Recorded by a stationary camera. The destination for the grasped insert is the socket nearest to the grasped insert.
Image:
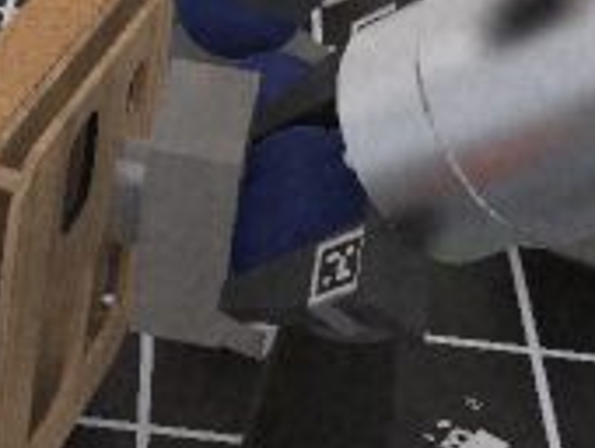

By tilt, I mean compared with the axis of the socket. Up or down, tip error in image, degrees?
Down 6°
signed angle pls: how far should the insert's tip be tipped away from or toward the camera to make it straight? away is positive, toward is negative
+7°
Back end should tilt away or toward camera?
toward
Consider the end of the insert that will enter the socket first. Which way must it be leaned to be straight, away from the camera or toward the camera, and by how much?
Away from the camera, 7°
